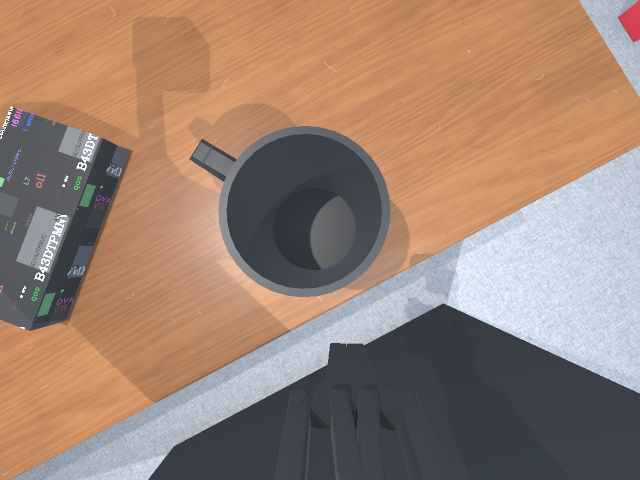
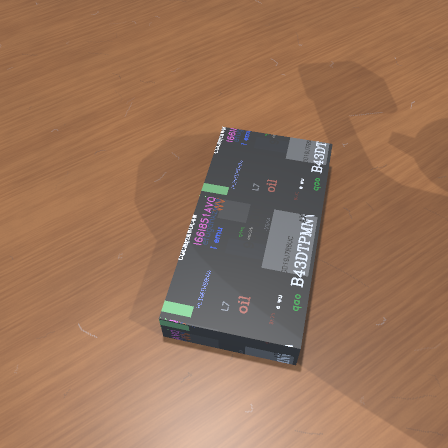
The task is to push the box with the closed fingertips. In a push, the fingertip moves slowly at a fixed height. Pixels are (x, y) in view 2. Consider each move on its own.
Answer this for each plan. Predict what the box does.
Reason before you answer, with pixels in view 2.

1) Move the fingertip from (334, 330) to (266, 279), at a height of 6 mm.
Center of mass: (255, 232)
Looking along the push, its line passes 19 mm left of the center of mass.
Pushing on the left turns it clockwise.
Answer: It slides, and turns clockwise by about 25° (seen from above).

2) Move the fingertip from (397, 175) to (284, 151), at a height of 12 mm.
Center of mass: (255, 232)
Looking along the push, its line passes 73 mm right of the center of mass.
Pushing on the right turns it counterclockwise.
Answer: It slides, and turns counterclockwise by about 25° (seen from above).

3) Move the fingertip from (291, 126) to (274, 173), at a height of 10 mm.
Center of mass: (255, 232)
Looking along the push, its line passes 1 mm right of the center of mass.
That leaves almost no lever to turn it.
Answer: It slides along with almost no turn.
